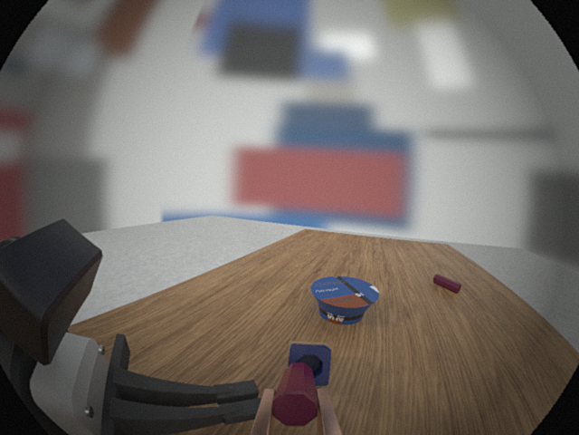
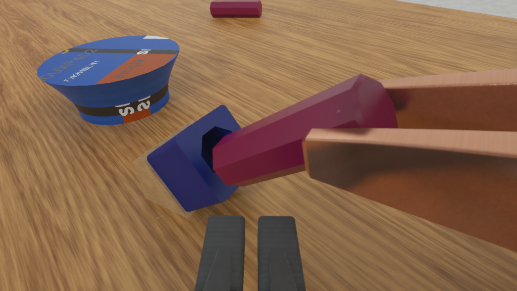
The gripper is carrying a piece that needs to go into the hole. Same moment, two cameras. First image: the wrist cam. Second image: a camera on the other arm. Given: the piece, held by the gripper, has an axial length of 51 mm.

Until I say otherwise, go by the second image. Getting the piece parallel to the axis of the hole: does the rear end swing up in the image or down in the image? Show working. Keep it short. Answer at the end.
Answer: Tip at (232, 162)
50 mm back along its center line: (374, 111)
If it were straight, that would be at (372, 102)
The difference has a component of 8.9 px down in the image
At about 4.83 px/mm, that's 8.9 / 4.83 = 1.8 mm
Its rear end leans asin(1.8 / 50) = 2° that way, so its tip points up in the image
So: up
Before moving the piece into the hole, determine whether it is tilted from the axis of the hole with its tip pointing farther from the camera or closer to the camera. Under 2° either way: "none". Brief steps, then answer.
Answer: Tip at (232, 162)
50 mm back along its center line: (374, 111)
If it were straight, that would be at (372, 102)
The difference has a component of 2.3 px closer to the camera
At about 2.26 px/mm, that's 2.3 / 2.26 = 1.0 mm
Its rear end leans asin(1.0 / 50) = 1° that way, so its tip points farther from the camera
So: none
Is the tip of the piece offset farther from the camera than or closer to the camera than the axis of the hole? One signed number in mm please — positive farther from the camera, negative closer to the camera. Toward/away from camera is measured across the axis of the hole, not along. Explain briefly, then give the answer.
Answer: The second image: tip at (232, 162), hole at (222, 150)
The first image: tip at (298, 374), hole at (309, 367)
Let g be the gap along the axis, d the offset away from the second image's camera, and s the offset downward in the second image
s ≈ 4.5 mm
In the second image it looks 1.1 mm out along the axis: 0.63 g + 0.78 d - 0.02 s = 1.1
In the first image it looks -7.0 mm across the axis (right is positive): 0.83 d - 0.55 s = -7.0
Solving: g = 8.6 mm, d = -5.5 mm
So: -5.5
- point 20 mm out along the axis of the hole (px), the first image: (311, 374)
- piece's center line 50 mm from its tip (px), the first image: (294, 409)
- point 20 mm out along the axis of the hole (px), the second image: (260, 132)
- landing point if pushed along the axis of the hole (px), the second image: (216, 168)
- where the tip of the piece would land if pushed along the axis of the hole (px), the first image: (298, 371)
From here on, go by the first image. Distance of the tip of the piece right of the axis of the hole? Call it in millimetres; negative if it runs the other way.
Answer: -6.5
